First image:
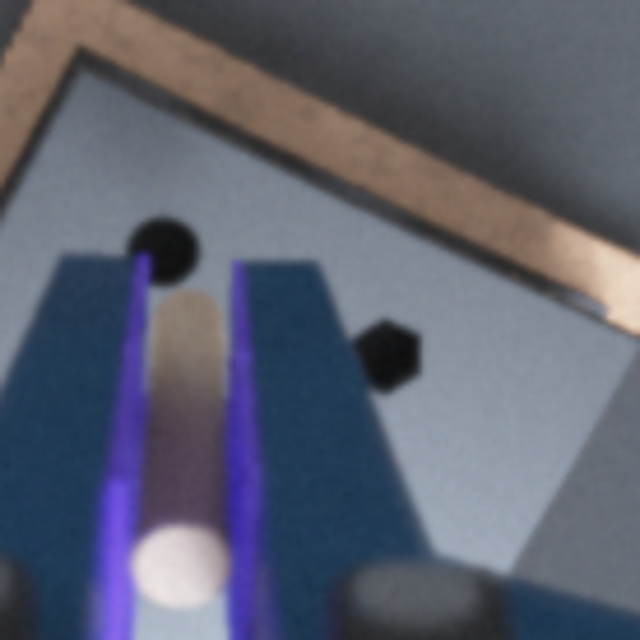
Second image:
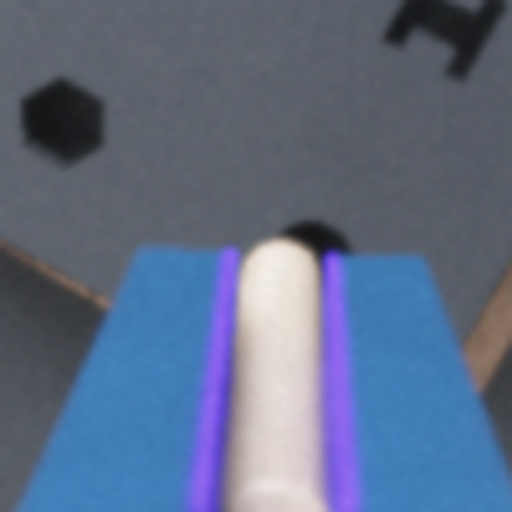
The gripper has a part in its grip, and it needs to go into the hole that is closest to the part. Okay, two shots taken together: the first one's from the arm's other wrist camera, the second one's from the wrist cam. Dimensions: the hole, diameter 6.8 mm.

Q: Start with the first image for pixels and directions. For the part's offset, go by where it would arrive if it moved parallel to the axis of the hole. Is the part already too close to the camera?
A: No
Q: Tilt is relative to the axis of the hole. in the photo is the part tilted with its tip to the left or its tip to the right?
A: right
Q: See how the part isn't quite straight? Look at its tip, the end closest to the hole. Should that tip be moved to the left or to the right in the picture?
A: Left
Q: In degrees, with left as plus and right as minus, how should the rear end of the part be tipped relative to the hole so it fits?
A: -5°
